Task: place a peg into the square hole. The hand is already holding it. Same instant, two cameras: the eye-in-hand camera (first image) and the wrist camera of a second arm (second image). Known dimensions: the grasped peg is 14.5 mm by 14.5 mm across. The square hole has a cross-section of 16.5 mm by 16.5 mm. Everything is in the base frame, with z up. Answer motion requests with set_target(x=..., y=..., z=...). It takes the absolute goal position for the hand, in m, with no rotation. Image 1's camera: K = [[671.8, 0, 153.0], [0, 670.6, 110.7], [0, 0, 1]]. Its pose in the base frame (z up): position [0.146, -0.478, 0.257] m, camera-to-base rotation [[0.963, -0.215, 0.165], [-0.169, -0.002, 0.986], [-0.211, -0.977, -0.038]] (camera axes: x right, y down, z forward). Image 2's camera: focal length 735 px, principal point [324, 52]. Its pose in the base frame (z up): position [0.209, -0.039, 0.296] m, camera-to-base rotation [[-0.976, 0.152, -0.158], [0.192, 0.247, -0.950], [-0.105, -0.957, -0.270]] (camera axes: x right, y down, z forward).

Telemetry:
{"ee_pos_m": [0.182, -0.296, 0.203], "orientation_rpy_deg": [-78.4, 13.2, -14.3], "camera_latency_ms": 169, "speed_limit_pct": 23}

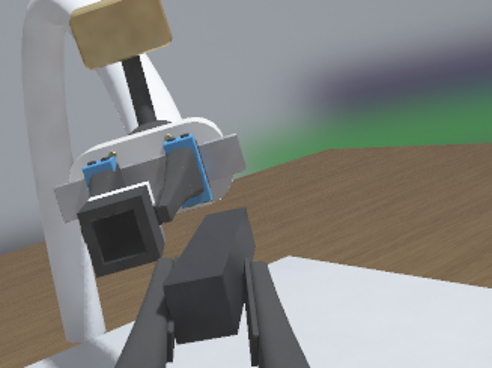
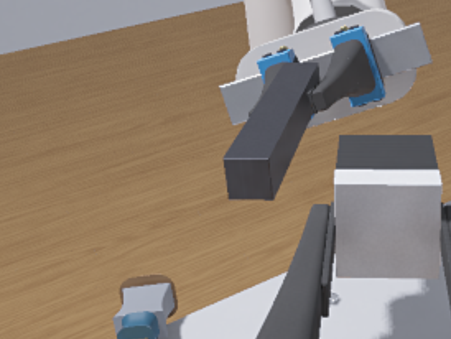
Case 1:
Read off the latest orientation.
[-78.4, 13.2, -14.3]

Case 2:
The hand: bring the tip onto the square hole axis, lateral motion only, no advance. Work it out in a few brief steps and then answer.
Now at [0.182, -0.296, 0.203]
Move by [-0.041, 0.011, 0.003]
x: 0.182 - 0.041 = 0.141
y: -0.296 + 0.011 = -0.285
z: 0.203 + 0.003 = 0.206
So: set_target(x=0.141, y=-0.285, z=0.206)

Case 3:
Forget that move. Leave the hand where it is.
set_target(x=0.182, y=-0.296, z=0.203)
